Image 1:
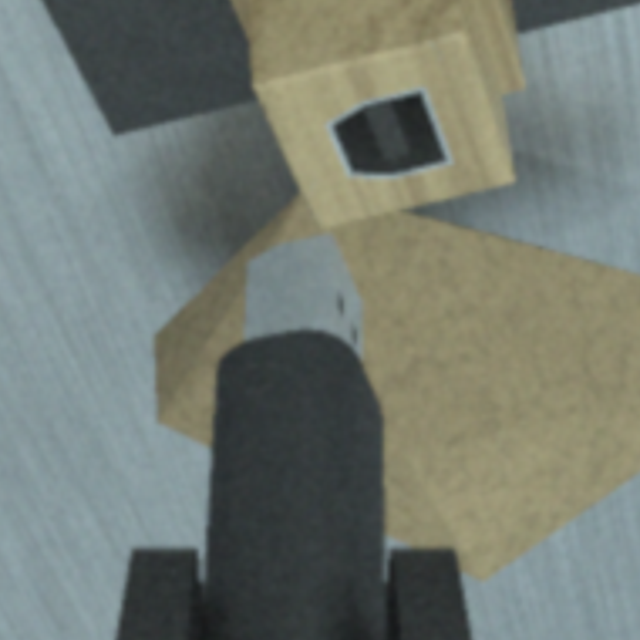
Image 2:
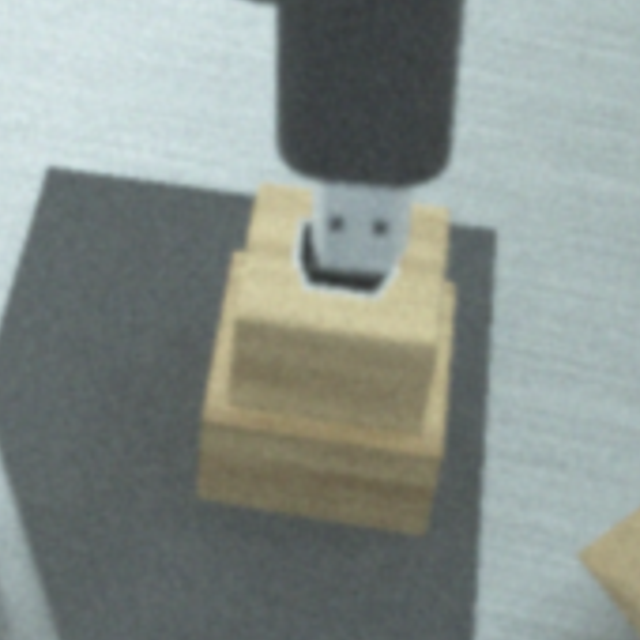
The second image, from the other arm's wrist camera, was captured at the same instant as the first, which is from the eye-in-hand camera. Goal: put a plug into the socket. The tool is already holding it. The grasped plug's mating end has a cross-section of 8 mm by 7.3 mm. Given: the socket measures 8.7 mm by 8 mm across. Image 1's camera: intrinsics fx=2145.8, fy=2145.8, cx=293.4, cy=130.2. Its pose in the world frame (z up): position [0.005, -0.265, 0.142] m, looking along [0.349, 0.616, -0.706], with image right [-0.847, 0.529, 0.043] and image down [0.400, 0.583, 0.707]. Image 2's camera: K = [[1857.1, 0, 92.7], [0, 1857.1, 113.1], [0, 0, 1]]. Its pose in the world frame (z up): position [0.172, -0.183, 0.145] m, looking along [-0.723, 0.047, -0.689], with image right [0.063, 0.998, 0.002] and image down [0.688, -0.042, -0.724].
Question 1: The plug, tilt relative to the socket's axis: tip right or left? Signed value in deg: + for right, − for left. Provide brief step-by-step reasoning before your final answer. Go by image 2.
Tip at [360, 238]
20 mm back along its center line: [367, 67]
If it were straight, that would be at [386, 61]
The difference has a component of 18.4 px left
At about 13.19 px/mm, that's 18.4 / 13.19 = 1.4 mm
Its back end leans asin(1.4 / 20) = 4° that way, so its tip points right
So: 4
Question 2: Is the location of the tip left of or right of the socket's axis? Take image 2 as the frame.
right
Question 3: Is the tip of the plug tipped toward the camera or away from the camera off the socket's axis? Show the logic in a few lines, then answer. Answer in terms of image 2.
Tip at [360, 238]
20 mm back along its center line: [367, 67]
If it were straight, that would be at [386, 61]
The difference has a component of 7.4 px toward the camera
At about 8.65 px/mm, that's 7.4 / 8.65 = 0.9 mm
Its back end leans asin(0.9 / 20) = 3° that way, so its tip points away from the camera
So: away
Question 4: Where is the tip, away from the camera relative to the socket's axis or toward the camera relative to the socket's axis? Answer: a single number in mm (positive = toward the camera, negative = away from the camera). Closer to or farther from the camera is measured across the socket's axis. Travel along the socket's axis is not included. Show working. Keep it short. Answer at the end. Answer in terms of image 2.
Image 2: tip at [360, 238], socket at [345, 259]
Image 1: tip at [303, 274], socket at [387, 138]
Let g be the gap along the axis, d the offset away from image 2's camera, and s the offset to the right in image 2
s ≈ 1.0 mm
In image 2 it looks 1.9 mm out along the axis: 0.68 g + 0.74 d = 1.9
In image 1 it looks -7.8 mm across the axis (right is positive): 0.98 d + 0.18 s = -7.8
Solving: g = 11.7 mm, d = -8.1 mm
So: 8.1
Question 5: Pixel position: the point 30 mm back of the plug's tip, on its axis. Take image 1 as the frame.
[296, 588]
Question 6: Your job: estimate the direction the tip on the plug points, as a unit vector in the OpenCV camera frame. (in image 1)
[0.02, -0.67, 0.74]
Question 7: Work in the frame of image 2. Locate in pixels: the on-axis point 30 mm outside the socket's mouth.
[381, 9]
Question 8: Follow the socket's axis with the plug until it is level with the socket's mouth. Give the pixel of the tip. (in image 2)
[347, 327]
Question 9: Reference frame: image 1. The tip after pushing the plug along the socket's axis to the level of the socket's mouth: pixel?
[296, 168]
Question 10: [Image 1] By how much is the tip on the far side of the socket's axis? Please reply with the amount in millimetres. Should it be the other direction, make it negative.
2.7
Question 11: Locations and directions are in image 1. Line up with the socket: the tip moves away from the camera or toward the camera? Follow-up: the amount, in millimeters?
toward, 2.7 mm
